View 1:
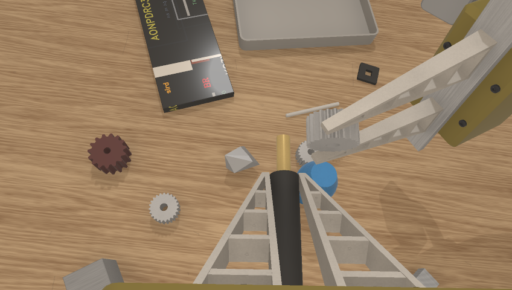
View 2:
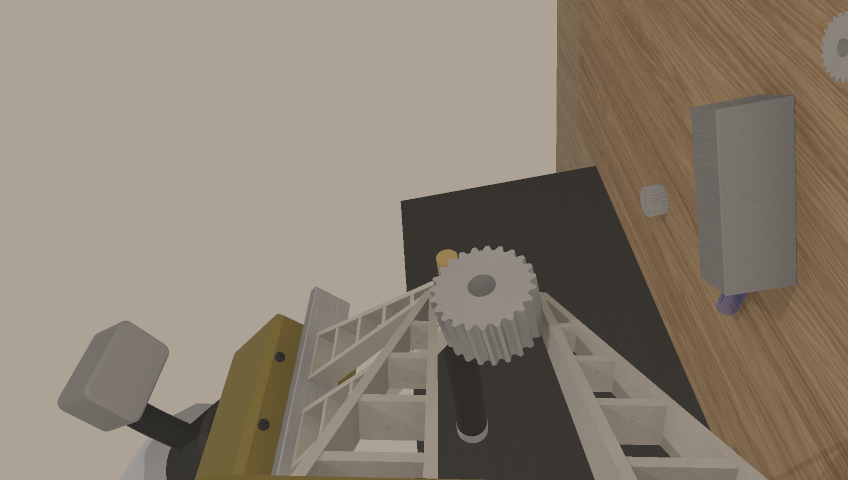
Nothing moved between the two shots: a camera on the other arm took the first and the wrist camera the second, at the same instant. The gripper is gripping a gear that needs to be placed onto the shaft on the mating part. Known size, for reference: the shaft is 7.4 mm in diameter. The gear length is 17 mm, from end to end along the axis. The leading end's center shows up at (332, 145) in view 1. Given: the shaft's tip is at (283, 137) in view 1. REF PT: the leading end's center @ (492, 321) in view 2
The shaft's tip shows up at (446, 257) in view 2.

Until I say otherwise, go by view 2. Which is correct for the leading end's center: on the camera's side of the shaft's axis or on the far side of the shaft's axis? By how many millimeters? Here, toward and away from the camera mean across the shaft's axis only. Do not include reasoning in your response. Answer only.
camera's side, 30.2 mm
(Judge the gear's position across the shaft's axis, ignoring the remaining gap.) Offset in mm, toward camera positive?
30.2 mm
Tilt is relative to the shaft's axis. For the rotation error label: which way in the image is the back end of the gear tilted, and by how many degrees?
Left, 8°
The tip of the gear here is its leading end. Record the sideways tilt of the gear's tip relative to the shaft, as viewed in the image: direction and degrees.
Right, 8°
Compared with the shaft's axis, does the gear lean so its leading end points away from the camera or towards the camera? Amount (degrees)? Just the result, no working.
0 deg
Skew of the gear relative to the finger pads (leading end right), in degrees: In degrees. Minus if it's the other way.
15
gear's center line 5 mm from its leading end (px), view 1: (332, 136)
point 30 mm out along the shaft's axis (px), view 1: (282, 89)
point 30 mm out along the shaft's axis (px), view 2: (436, 188)
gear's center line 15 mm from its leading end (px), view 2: (482, 289)
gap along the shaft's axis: 2.2 mm
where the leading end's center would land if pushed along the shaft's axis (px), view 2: (493, 325)
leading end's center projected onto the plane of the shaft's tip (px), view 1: (333, 148)
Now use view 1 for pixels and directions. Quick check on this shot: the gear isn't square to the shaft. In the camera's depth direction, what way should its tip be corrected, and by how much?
Toward the camera, 8°
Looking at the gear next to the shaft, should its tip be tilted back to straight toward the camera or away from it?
Its tip should be tilted back toward the camera.
